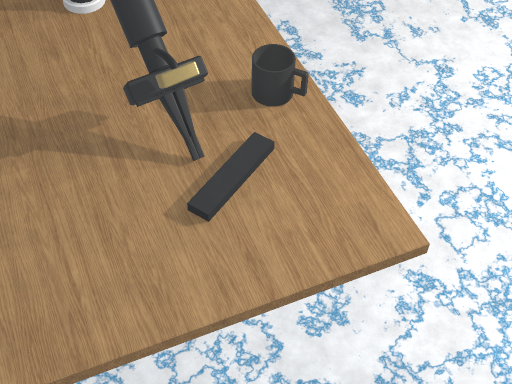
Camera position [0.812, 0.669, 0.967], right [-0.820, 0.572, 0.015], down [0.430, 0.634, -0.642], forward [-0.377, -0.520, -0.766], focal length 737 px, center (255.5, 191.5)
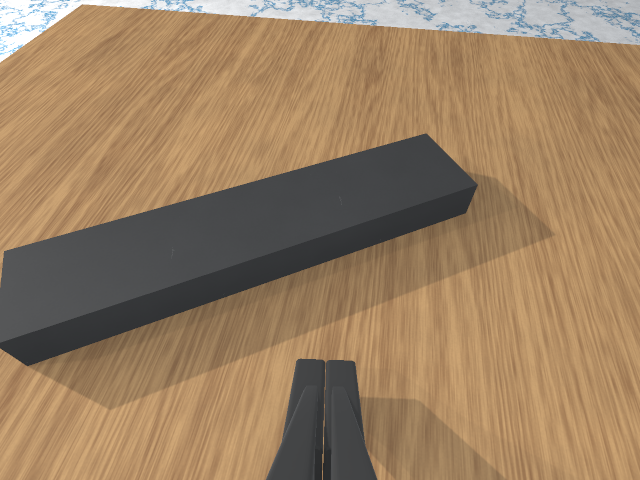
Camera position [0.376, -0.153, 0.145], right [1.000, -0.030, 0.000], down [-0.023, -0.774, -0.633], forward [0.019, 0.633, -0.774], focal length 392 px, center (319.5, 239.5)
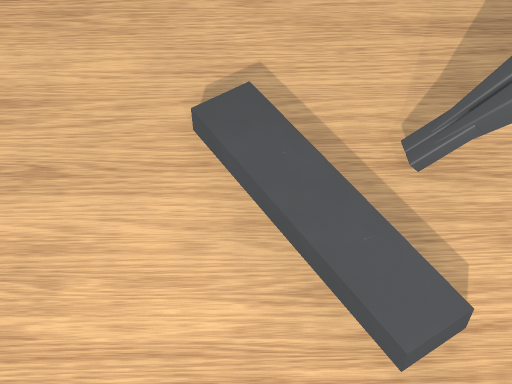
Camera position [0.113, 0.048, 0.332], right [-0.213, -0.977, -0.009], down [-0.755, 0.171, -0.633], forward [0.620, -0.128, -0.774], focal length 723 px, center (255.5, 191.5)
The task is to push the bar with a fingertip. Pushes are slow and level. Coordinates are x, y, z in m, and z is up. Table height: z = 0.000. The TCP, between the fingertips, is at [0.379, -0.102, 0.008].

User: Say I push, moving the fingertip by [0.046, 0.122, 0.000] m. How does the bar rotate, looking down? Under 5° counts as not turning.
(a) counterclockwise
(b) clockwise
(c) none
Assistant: a

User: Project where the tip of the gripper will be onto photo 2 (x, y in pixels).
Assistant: [400, 152]

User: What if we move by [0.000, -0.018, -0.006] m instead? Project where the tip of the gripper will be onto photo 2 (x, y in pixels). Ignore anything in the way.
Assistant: [327, 431]

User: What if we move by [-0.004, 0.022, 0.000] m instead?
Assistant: [312, 318]

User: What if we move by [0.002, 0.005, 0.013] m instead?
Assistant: [332, 342]
